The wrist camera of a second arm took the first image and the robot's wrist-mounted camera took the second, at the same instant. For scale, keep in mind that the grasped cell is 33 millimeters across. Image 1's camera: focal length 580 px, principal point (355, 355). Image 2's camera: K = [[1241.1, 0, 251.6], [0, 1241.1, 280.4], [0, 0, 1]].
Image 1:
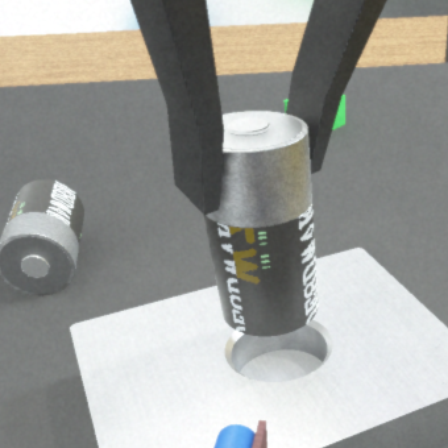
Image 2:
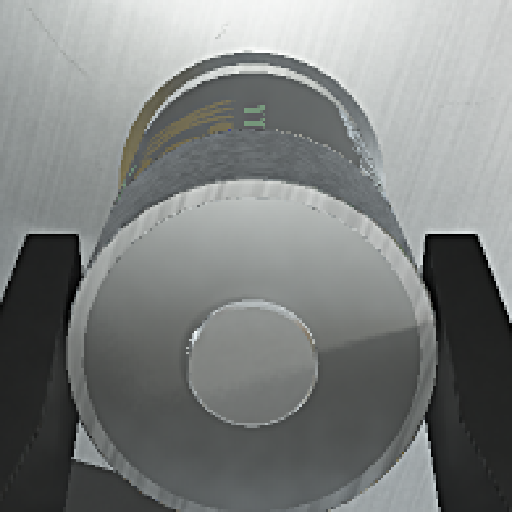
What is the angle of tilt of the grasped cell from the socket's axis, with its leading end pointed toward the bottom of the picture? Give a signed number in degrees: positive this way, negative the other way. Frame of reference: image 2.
0

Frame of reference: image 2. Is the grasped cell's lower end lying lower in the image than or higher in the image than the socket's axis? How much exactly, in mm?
2 mm higher

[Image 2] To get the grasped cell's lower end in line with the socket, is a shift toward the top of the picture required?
No
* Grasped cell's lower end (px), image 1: (270, 308)
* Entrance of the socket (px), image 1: (279, 345)
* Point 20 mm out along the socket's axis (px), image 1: (273, 300)
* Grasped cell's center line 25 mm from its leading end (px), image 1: (262, 243)
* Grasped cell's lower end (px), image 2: (252, 194)
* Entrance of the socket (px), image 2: (251, 185)
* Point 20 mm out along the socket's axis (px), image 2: (251, 220)
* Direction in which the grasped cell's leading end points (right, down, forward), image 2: [0.00, -0.31, 0.95]
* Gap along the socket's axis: 15 mm
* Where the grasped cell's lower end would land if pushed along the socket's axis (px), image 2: (252, 169)
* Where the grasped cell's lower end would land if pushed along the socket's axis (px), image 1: (274, 342)
